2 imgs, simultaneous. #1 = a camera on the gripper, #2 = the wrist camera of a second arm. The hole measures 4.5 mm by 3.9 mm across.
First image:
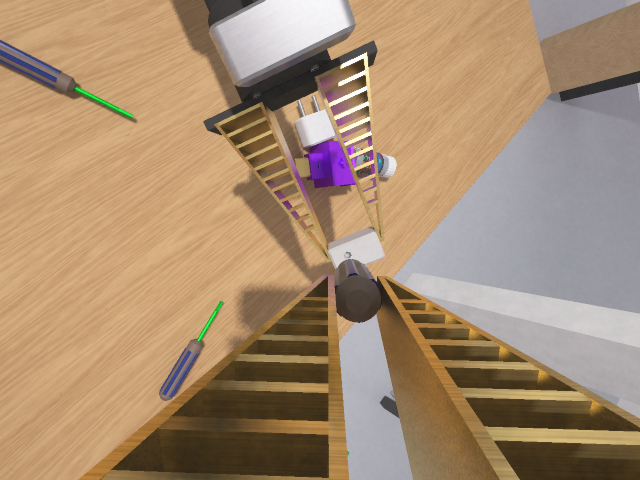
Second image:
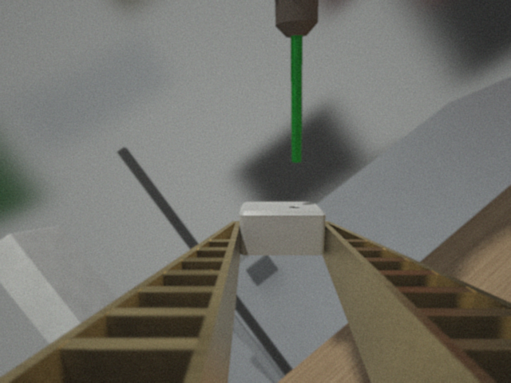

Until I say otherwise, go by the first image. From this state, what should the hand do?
Tilt the held part's rear end 13° away from the viewer, pivoting on its tip. Twist it 19° anticlockwise, as seen from its rear end. Shift the held part 0.001 m away from the viewer. Then push it straight in.
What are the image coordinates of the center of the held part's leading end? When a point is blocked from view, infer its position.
x=348, y=263
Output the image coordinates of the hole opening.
x=347, y=255
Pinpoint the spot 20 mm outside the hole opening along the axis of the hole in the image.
x=349, y=266
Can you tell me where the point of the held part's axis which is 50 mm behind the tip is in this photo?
x=351, y=276
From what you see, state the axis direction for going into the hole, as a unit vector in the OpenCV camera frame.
[0.02, -0.26, 0.97]
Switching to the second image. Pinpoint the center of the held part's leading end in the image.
x=296, y=161
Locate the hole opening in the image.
x=294, y=206
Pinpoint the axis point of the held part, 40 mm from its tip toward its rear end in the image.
x=296, y=32
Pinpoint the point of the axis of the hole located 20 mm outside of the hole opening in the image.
x=296, y=152
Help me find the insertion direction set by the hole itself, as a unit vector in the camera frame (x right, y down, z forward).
[0.00, 0.99, 0.17]
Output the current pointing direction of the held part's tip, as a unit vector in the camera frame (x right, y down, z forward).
[0.06, 0.93, 0.37]
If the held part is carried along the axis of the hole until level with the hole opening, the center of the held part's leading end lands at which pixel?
x=295, y=207
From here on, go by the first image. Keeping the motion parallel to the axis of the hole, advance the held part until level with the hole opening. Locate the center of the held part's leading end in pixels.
x=346, y=253
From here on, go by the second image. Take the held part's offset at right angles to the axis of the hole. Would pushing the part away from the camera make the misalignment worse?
No
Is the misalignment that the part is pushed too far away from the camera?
No
